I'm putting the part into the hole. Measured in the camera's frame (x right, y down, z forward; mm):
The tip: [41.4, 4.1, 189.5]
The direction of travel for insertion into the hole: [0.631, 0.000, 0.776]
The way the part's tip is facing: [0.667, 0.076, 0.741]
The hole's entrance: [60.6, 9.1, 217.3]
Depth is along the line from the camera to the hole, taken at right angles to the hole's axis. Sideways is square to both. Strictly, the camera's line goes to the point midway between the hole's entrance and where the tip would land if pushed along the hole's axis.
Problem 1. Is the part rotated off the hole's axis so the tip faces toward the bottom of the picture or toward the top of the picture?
down
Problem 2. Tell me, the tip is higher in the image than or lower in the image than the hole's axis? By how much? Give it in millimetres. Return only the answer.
higher, 5 mm
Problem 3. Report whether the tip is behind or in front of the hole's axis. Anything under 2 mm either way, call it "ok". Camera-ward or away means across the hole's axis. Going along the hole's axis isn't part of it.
in front
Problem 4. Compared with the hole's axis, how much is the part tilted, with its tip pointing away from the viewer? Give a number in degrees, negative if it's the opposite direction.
-2.5
